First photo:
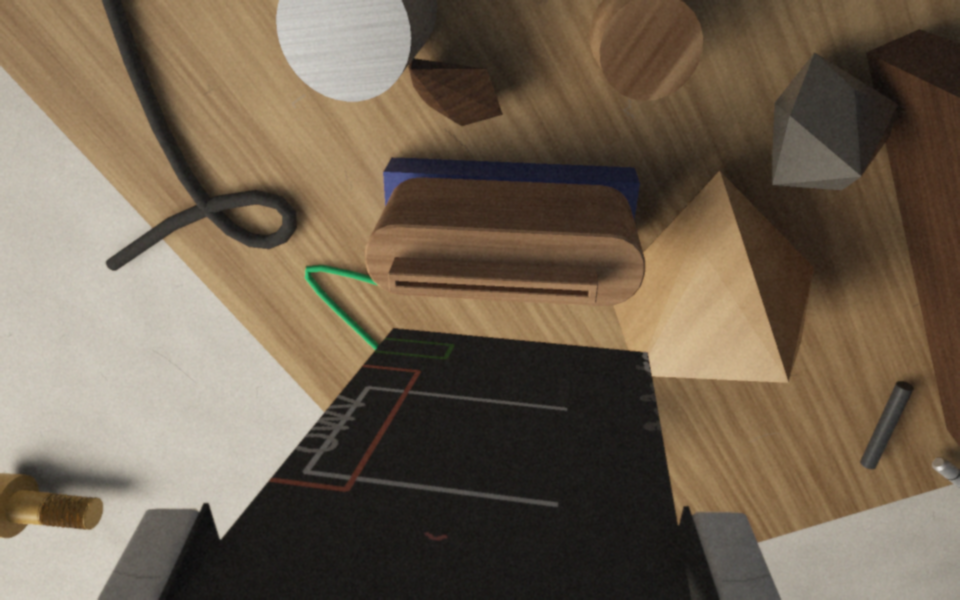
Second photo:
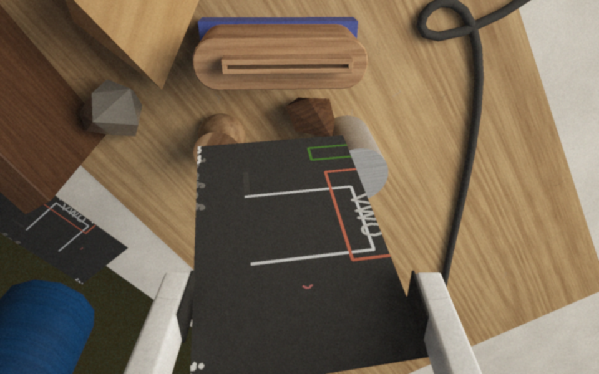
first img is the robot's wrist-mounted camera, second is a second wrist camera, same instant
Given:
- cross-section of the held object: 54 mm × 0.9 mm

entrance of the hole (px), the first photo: x=491, y=288
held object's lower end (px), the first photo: x=517, y=341
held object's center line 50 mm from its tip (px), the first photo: x=474, y=476
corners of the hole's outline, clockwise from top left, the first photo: x=398, y=281, x=587, y=291, x=586, y=296, x=398, y=286
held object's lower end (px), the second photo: x=272, y=141
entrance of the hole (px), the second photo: x=287, y=66
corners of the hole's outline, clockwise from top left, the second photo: x=227, y=65, x=346, y=64, x=346, y=68, x=228, y=69
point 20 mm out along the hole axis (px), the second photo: x=289, y=79
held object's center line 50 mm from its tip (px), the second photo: x=291, y=247
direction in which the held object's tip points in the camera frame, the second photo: [-0.16, -0.68, 0.71]
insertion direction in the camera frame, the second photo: [-0.07, -0.51, 0.86]
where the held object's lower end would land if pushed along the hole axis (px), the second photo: x=271, y=99
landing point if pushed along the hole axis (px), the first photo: x=522, y=242
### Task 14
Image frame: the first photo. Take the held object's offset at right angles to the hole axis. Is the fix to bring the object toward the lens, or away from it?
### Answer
Away from the lens, 15.6 mm.
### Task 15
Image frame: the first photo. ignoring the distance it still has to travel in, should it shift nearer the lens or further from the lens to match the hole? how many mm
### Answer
further from the lens, 15.6 mm
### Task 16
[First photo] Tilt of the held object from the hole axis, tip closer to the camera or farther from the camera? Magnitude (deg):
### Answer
farther, 12.3 deg
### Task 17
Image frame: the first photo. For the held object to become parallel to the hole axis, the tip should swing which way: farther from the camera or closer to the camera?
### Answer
closer
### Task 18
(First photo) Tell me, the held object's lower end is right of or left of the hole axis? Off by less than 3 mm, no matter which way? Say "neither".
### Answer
right
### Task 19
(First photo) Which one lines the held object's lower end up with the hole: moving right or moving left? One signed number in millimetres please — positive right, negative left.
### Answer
-7.2
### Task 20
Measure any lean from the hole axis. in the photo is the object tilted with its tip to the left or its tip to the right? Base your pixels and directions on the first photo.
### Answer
right
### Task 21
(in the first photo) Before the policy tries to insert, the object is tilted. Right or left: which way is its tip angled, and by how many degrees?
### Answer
Right, 6.1 degrees
